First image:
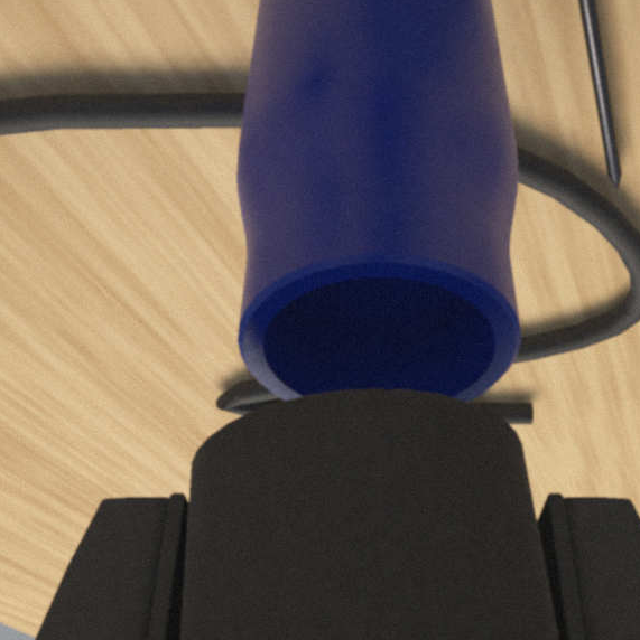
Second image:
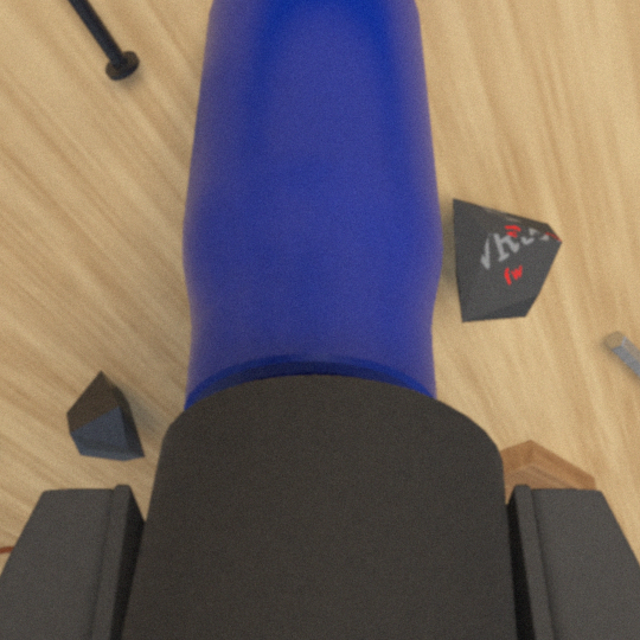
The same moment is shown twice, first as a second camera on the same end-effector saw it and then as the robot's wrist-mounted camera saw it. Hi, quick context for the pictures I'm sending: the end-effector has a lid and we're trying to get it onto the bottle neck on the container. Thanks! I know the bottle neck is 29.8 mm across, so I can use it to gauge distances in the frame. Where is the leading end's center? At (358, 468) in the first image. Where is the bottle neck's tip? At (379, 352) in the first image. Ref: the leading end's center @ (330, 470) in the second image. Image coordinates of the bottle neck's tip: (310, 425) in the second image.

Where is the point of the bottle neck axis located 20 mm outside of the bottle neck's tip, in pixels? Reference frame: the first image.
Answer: (381, 532)

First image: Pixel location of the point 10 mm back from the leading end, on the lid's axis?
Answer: (364, 561)

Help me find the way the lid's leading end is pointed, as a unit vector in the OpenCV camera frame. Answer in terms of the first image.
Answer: [-0.06, -0.82, 0.56]

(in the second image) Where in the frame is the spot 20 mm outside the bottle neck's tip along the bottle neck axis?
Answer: (309, 599)

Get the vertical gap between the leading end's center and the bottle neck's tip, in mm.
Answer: 9.4

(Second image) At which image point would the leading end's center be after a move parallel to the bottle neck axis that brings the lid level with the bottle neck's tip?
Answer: (330, 390)

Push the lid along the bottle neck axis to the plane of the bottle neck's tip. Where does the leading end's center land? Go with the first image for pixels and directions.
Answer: (358, 394)

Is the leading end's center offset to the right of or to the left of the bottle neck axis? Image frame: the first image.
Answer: left

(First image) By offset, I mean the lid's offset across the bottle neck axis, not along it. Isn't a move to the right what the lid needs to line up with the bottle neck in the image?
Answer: Yes

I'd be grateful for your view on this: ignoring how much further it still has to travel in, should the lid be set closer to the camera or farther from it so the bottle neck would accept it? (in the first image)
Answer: closer

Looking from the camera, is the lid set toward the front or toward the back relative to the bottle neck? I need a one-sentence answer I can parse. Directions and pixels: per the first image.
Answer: It is set toward the back.

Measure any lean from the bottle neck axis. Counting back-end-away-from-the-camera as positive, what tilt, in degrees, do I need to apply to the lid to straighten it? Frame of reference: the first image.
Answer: -4 degrees
